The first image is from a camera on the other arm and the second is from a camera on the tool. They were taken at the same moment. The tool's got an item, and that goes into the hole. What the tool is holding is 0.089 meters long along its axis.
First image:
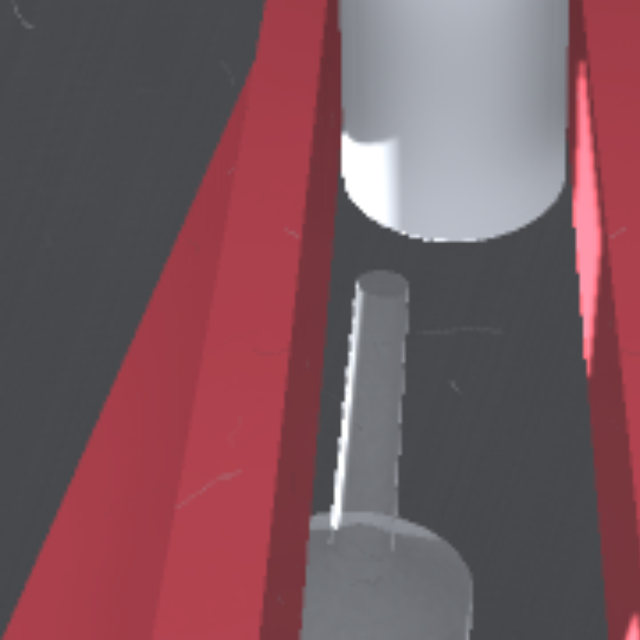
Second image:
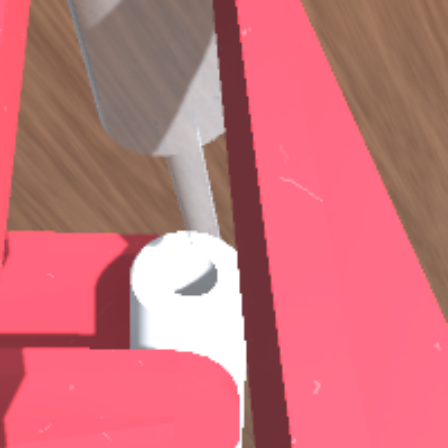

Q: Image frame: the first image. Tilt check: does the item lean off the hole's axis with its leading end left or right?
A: right
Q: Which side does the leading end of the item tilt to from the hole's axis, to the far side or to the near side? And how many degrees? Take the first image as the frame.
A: 12 degrees to the far side
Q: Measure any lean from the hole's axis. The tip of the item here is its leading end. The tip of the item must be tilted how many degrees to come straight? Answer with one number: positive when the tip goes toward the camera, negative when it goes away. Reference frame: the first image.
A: +12°
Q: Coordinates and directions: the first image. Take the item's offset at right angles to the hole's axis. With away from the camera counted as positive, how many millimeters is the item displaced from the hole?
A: 1 mm
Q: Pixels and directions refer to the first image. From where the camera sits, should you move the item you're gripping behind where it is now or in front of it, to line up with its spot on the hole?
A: In front
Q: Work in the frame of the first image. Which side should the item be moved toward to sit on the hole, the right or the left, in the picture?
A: right
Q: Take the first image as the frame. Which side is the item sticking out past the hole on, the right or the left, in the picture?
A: left
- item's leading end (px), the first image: (382, 283)
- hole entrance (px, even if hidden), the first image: (454, 173)
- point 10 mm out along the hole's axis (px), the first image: (454, 293)
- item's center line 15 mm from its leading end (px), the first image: (366, 481)
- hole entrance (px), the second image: (189, 274)
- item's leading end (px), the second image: (205, 240)
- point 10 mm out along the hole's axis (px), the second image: (191, 211)
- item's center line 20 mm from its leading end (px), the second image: (175, 116)
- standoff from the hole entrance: 10 mm
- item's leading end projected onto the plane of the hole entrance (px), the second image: (203, 306)
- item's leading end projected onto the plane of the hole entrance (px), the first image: (380, 161)
